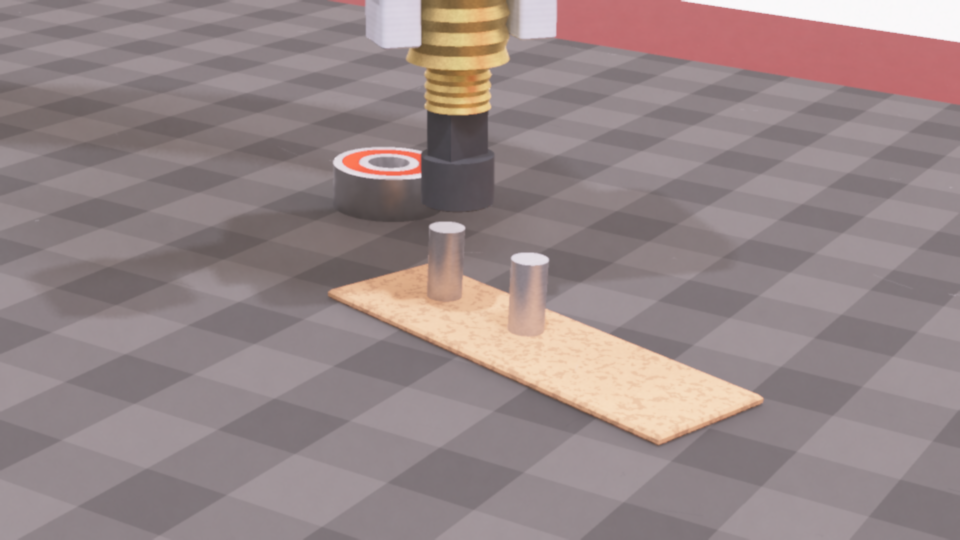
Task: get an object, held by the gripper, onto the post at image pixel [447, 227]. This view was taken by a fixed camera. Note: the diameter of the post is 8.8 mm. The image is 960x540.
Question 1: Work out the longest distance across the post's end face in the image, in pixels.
36 px

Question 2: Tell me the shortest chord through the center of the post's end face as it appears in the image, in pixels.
11 px

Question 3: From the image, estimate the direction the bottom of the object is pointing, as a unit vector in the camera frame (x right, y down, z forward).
[0.00, 0.94, 0.33]

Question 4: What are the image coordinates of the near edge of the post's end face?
x=446, y=233

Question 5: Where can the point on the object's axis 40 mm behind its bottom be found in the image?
x=457, y=36

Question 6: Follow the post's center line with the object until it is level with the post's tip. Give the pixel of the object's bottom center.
x=455, y=242

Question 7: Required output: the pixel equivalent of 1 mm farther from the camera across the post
1.3

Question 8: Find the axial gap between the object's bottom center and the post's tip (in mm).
10.4 mm

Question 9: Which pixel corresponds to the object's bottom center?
x=457, y=201

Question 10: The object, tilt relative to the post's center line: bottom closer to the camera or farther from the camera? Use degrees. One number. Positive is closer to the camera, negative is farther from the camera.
0

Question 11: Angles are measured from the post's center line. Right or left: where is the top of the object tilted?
left

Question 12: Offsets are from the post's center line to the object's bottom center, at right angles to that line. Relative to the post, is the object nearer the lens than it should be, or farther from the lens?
Nearer

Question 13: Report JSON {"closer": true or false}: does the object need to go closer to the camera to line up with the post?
{"closer": false}
